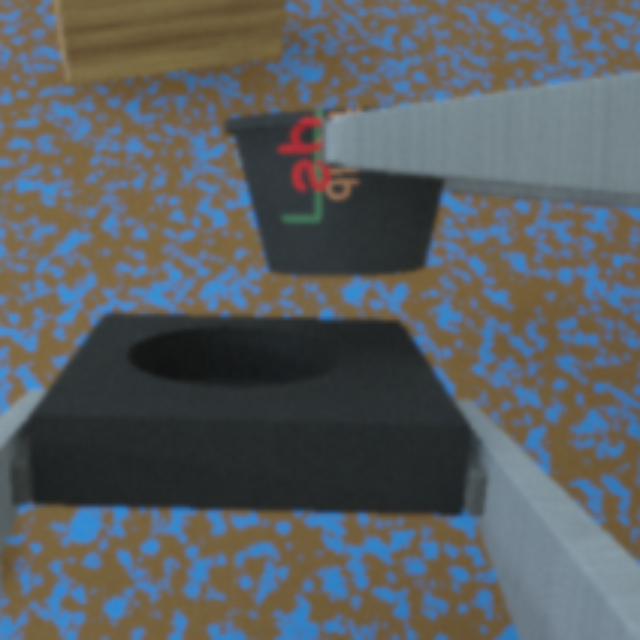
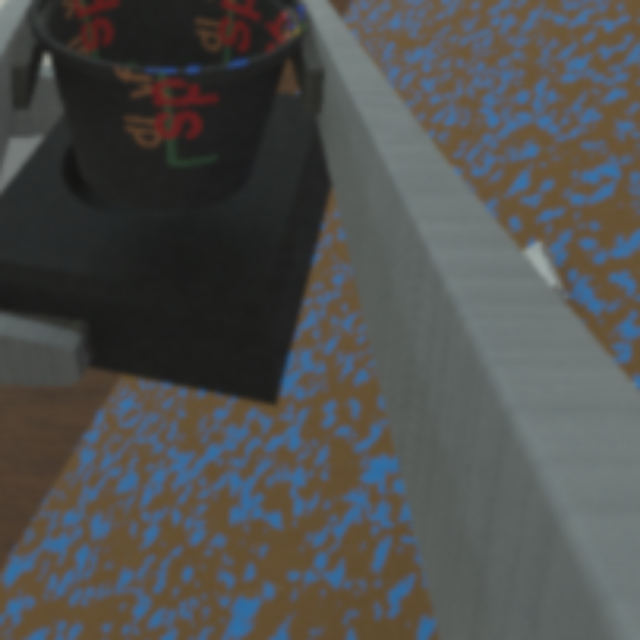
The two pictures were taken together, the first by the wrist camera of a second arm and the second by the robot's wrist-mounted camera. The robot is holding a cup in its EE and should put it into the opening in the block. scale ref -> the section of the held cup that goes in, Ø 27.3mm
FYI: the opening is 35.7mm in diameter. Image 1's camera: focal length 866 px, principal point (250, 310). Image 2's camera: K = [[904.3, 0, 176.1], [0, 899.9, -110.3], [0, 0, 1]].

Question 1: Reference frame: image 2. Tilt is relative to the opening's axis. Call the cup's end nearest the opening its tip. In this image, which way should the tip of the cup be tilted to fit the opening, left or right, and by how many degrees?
Right, 6 degrees
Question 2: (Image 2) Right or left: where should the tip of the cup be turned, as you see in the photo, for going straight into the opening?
right
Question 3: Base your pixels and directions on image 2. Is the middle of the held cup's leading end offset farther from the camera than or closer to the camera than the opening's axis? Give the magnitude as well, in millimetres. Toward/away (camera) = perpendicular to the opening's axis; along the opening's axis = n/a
closer, 21.3 mm
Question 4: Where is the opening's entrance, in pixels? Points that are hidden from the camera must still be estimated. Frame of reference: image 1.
(233, 353)
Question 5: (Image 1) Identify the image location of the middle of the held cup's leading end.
(346, 267)
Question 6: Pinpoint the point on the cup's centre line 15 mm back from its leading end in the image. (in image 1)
(344, 181)
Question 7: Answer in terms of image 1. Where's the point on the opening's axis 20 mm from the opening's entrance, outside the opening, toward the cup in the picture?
(235, 235)
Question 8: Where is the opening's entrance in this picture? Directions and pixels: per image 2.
(158, 155)
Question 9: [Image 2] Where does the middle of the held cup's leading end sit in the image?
(166, 158)
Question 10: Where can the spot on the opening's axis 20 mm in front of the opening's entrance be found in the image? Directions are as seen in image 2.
(148, 58)
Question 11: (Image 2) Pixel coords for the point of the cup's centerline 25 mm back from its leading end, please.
(168, 12)
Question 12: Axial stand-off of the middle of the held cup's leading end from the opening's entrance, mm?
13.4 mm
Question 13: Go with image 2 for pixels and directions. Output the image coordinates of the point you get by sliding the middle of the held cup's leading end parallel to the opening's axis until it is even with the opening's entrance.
(173, 230)
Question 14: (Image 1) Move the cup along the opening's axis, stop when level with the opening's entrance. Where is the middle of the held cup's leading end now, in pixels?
(342, 341)
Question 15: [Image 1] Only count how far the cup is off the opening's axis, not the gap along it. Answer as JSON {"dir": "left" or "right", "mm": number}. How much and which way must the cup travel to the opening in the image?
{"dir": "left", "mm": 18.8}
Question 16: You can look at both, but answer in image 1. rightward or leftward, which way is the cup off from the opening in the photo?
rightward
